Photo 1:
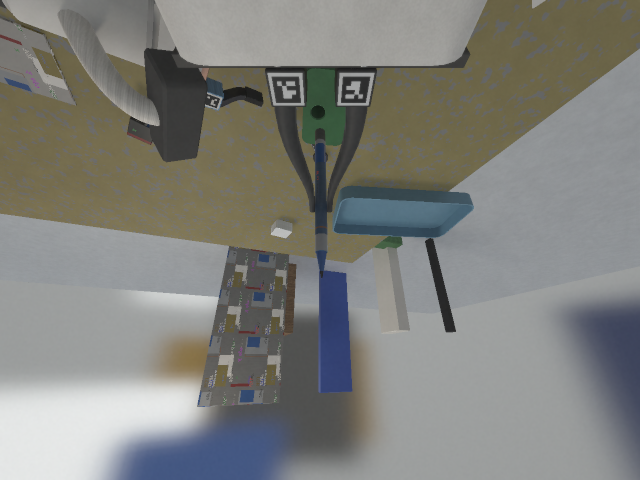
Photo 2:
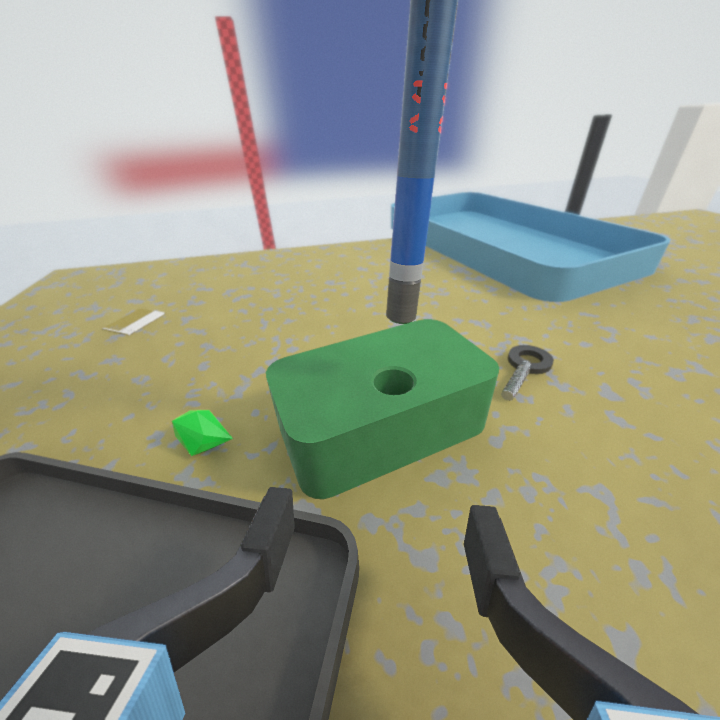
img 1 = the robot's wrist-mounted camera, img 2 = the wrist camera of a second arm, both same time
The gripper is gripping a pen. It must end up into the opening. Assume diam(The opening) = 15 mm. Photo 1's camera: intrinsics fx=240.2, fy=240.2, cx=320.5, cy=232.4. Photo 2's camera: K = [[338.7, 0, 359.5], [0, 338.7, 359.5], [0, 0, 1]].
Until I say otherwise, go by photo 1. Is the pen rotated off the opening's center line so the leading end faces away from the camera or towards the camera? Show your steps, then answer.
Leading end at [320, 131]
50 mm back along its center line: [320, 171]
If it were straight, that would be at [320, 168]
The difference has a component of 3.3 px away from the camera
At about 0.77 px/mm, that's 3.3 / 0.77 = 4.3 mm
Its back end leans asin(4.3 / 50) = 5° that way, so its leading end points towards the camera
Answer: towards
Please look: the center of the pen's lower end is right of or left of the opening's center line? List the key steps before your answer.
Leading end at [320, 131], opening at [318, 112]
Gap along the axis ≈ 23.7 mm
Pushed straight in, it lands at [320, 116]
Its miss has a component of 2.2 px right
Scale that way ≈ 0.95 px/mm
Offset = 2.2 / 0.95 = 2.3 mm
Answer: right
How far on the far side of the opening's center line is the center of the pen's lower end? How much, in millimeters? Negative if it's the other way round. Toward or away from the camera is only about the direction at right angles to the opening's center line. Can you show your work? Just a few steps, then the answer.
Photo 1: leading end at [320, 131], opening at [318, 112]
Photo 2: leading end at [400, 318], opening at [393, 379]
Let g be the gap along the axis, d the offset away from photo 1's camera, and s the offset to the right in photo 1
s ≈ 2.3 mm
In photo 1 it looks 16.8 mm out along the axis: 0.58 g + 0.82 d - 0.01 s = 16.8
In photo 2 it looks 1.9 mm across the axis (right is positive): 0.82 d - 0.57 s = 1.9
Solving: g = 23.5 mm, d = 3.9 mm
Answer: 3.9
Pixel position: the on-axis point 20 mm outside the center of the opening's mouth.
[317, 125]
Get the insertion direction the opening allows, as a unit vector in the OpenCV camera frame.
[0.00, -0.88, 0.47]
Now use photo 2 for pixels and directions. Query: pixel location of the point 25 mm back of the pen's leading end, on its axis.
[408, 242]
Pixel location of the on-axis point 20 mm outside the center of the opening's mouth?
[394, 334]
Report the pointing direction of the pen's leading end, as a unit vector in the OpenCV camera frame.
[-0.03, 0.83, 0.55]
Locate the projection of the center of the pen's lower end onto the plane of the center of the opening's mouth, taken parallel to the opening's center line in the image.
[398, 373]
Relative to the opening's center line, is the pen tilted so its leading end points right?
no
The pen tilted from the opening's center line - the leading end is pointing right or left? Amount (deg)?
4° left
